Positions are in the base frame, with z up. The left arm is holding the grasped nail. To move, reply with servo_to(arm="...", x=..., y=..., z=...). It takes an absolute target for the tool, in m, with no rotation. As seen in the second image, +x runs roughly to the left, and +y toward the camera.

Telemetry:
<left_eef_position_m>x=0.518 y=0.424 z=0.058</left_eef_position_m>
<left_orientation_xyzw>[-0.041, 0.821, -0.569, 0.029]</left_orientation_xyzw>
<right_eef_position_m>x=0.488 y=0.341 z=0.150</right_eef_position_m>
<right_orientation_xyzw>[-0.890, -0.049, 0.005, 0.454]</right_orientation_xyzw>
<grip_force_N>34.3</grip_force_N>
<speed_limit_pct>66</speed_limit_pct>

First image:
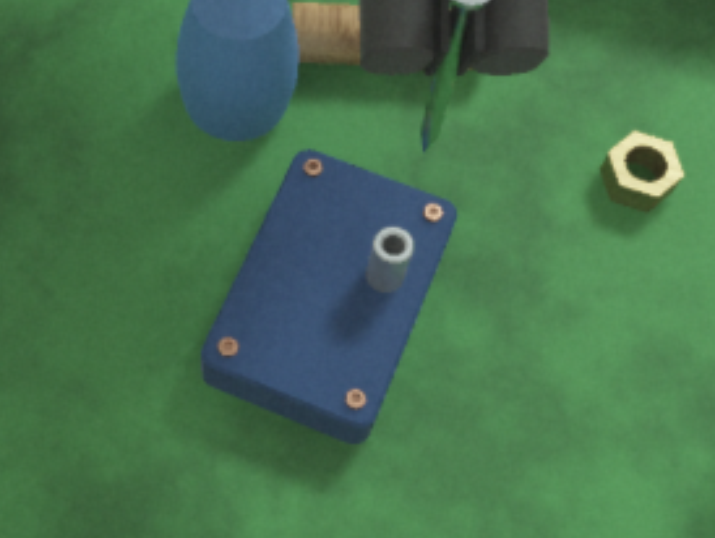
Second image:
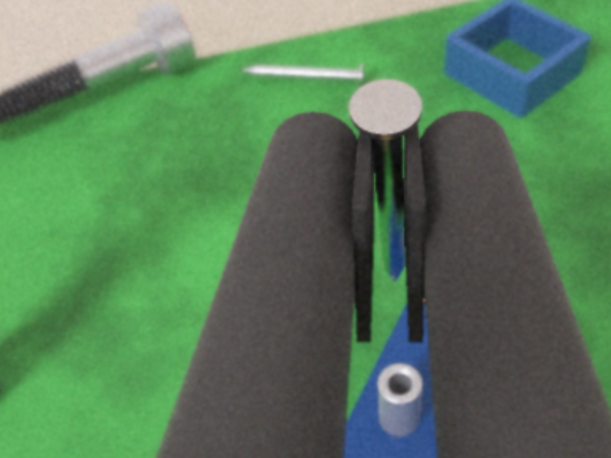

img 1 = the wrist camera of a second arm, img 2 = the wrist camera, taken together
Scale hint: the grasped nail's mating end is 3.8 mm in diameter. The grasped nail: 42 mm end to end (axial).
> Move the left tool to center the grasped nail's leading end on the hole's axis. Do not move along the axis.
servo_to(arm="left", x=0.517, y=0.423, z=0.058)

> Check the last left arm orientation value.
[-0.041, 0.821, -0.569, 0.029]

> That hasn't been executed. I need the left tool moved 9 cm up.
servo_to(arm="left", x=0.518, y=0.424, z=0.148)
